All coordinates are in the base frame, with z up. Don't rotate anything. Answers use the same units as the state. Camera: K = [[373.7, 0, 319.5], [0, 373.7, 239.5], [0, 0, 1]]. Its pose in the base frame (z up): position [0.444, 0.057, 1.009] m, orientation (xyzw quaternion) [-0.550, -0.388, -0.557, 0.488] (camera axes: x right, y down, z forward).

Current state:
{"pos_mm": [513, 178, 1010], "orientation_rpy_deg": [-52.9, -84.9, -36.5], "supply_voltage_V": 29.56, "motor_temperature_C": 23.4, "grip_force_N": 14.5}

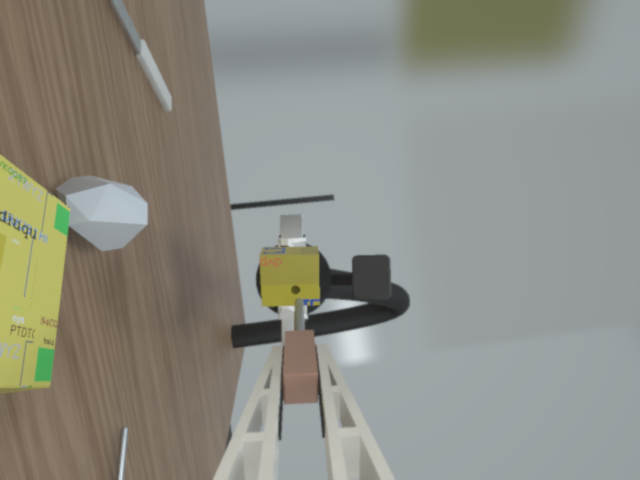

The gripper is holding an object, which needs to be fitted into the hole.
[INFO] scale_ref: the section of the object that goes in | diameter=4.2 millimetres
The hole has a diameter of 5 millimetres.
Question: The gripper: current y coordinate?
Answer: 178 mm
